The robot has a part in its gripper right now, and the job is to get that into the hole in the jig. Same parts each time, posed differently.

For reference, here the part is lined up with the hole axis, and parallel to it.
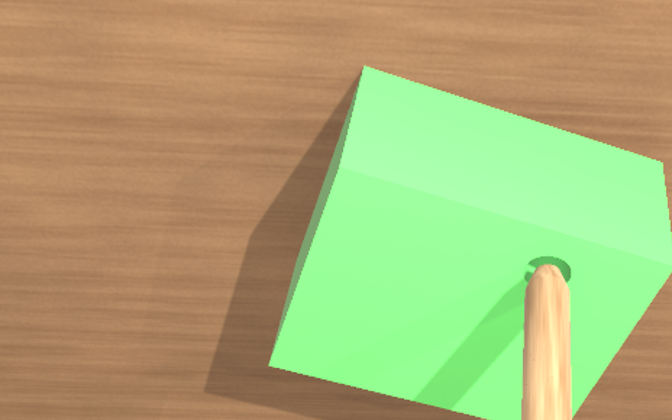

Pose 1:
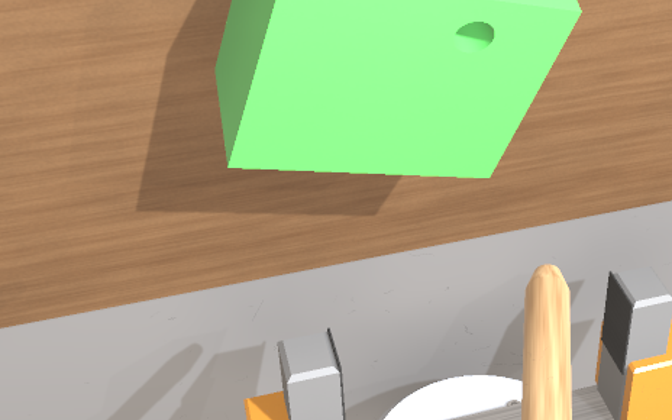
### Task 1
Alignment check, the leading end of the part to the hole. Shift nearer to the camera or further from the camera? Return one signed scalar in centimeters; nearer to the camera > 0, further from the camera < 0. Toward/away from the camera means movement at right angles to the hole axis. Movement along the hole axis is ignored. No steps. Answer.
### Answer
0.7

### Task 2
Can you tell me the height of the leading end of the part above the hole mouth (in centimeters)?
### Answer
5.3

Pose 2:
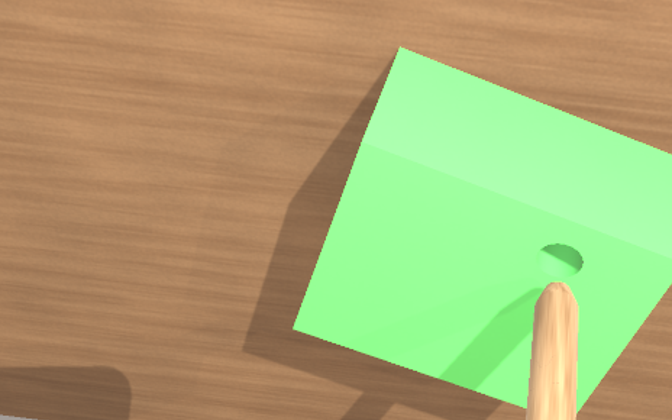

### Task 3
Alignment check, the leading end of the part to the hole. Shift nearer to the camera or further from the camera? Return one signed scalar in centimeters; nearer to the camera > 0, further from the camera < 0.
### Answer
0.3

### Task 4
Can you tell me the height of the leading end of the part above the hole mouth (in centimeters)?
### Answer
0.4

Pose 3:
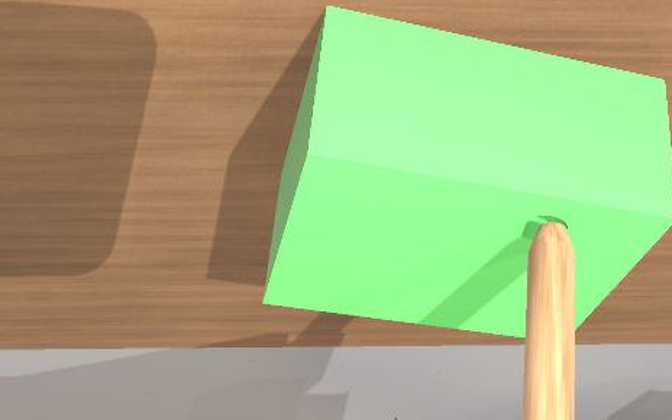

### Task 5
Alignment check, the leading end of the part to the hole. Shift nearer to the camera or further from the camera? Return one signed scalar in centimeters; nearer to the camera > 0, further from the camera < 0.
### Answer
0.0

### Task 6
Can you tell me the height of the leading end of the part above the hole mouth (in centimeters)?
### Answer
0.0

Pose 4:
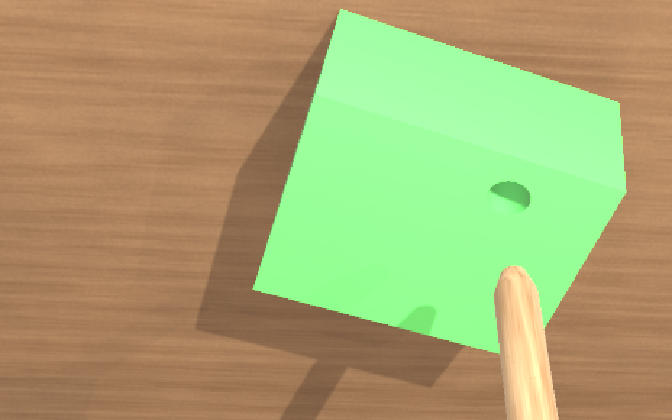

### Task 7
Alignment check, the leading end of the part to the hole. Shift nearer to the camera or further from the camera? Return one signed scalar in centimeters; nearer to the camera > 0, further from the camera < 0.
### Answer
0.0

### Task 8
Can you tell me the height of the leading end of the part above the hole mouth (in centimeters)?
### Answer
2.1
